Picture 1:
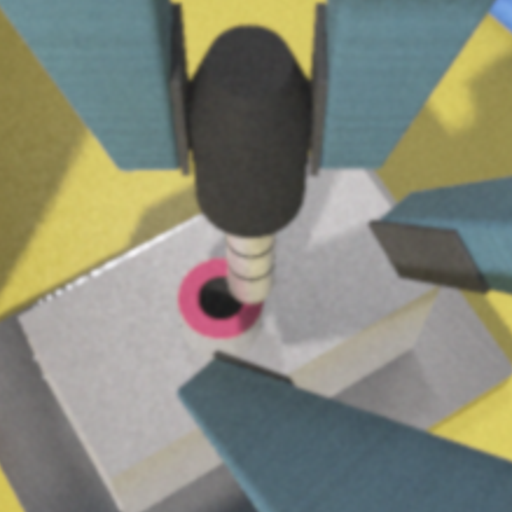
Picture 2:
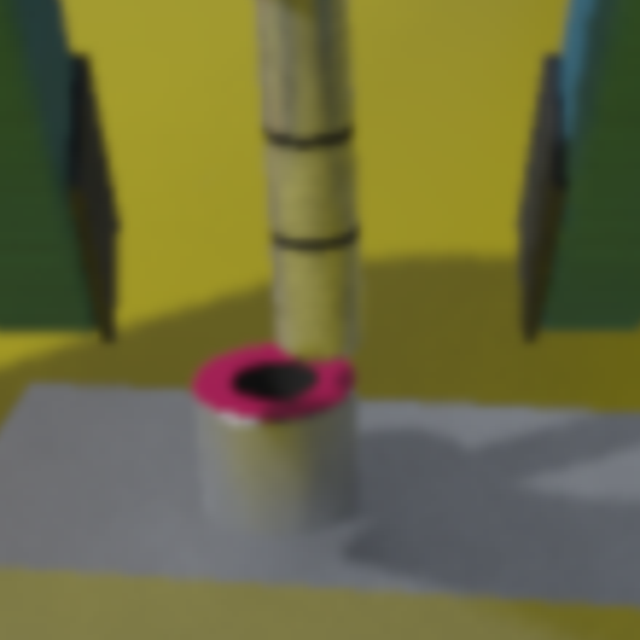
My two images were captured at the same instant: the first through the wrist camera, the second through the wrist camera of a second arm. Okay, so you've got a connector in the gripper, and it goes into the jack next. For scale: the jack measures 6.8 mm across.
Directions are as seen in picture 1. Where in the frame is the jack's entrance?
(221, 298)

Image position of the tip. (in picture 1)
(251, 284)

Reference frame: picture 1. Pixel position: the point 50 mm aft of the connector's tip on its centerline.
(249, 101)

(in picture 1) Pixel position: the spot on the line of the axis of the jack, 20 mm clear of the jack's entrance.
(221, 243)

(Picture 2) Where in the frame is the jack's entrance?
(275, 380)

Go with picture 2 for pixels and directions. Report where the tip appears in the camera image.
(321, 350)

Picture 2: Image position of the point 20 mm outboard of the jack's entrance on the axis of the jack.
(259, 127)

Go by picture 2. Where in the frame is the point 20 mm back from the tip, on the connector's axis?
(306, 85)

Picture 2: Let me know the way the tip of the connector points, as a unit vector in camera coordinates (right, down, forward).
[0.02, 0.89, 0.45]

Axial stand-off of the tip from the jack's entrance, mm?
3.5 mm

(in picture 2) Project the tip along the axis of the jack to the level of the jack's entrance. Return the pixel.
(323, 393)

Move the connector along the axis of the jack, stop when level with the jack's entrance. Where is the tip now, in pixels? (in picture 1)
(250, 293)

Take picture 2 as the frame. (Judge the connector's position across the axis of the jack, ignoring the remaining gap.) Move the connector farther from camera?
Yes

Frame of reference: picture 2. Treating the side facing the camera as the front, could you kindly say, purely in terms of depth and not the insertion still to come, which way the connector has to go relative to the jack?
Toward the back

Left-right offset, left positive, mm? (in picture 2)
-3.6 mm

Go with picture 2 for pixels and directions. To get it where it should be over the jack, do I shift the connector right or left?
left

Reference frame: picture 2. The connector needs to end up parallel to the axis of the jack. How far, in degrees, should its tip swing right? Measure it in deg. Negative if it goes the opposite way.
0

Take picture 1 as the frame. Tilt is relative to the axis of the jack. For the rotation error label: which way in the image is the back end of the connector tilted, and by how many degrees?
Left, 2°

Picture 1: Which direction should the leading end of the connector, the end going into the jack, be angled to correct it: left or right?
left

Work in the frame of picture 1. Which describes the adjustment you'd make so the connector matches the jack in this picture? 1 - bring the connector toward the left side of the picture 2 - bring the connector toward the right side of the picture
1

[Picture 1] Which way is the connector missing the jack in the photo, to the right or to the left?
It's missing it to the right.
